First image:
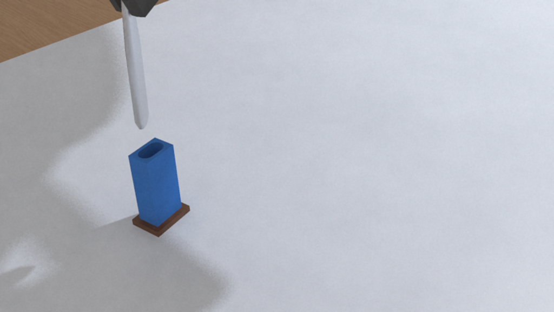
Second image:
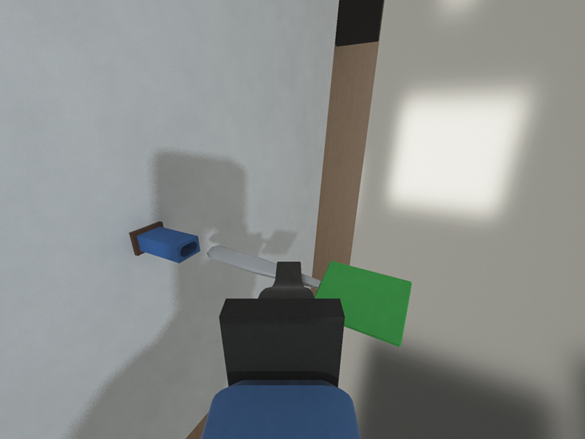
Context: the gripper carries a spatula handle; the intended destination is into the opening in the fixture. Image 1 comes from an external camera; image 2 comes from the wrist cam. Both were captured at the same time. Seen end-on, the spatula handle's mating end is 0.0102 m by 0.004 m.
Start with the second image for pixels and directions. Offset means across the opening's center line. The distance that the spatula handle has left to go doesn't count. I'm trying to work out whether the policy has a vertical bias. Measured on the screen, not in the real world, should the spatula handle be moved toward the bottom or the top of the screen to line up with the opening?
Bottom
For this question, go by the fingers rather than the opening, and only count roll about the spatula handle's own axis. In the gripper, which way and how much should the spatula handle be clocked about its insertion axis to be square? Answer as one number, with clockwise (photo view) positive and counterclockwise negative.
23°
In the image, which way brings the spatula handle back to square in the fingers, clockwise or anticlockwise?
clockwise
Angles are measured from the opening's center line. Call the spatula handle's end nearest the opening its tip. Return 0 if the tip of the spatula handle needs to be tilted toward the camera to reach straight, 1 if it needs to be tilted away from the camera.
0
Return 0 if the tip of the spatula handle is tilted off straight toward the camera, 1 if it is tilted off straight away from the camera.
1
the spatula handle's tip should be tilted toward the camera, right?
yes
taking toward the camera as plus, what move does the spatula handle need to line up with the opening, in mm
+1.9 mm
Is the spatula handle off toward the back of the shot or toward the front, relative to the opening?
Toward the back
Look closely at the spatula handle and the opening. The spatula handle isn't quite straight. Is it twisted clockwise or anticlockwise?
anticlockwise
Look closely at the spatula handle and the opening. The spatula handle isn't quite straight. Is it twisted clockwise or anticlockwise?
anticlockwise
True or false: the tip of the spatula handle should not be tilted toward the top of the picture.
True
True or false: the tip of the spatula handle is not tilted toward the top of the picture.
False
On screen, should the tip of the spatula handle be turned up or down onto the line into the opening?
down
